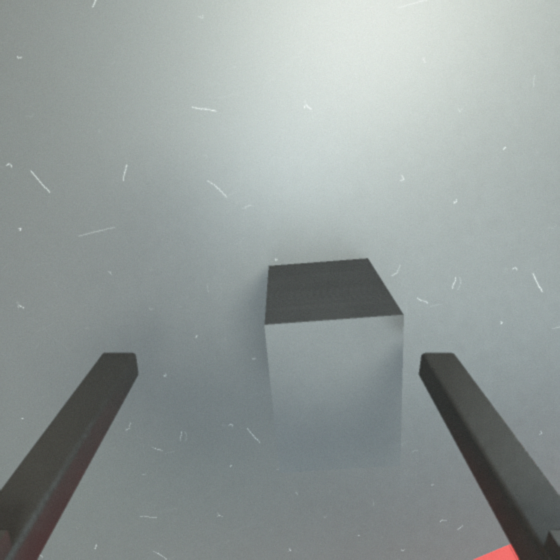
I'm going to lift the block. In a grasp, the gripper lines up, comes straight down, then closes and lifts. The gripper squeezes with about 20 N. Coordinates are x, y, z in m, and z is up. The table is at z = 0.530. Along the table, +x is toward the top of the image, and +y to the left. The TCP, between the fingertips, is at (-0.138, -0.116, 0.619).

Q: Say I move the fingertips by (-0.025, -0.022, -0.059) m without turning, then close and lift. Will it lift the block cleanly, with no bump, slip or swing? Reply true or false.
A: true

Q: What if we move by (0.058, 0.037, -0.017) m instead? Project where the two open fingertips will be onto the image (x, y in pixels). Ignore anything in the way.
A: (29, 194) and (317, 194)

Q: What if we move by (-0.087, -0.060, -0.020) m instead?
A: (298, 497) and (510, 497)

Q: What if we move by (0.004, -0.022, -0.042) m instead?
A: (215, 305) and (439, 305)

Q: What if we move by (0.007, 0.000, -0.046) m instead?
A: (167, 294) and (389, 295)

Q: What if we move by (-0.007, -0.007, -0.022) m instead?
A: (174, 348) and (417, 348)
